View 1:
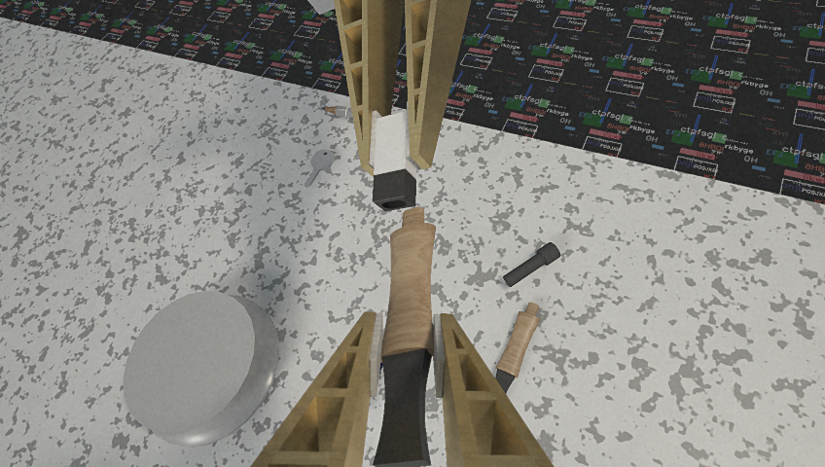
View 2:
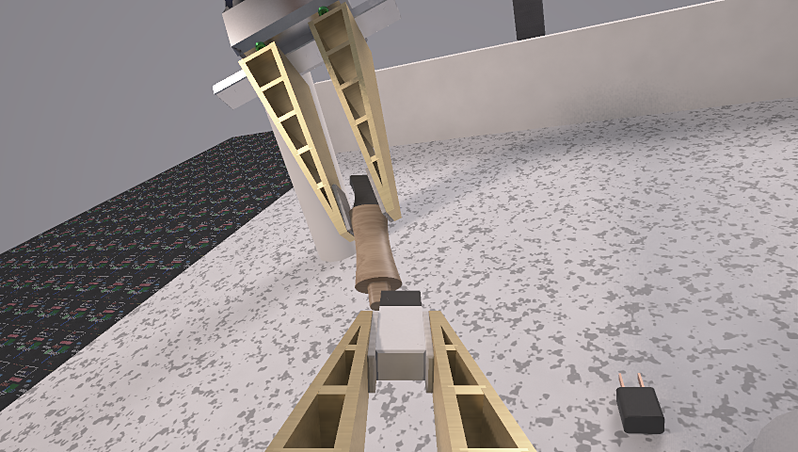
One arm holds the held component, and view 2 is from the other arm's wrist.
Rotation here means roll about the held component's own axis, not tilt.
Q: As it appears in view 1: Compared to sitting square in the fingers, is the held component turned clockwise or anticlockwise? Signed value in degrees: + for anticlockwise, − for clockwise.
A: +27
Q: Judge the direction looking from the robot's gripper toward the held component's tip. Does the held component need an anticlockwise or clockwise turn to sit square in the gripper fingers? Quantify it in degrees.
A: Clockwise, 27°
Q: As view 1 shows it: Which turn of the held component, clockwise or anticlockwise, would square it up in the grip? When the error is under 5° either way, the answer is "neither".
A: Clockwise
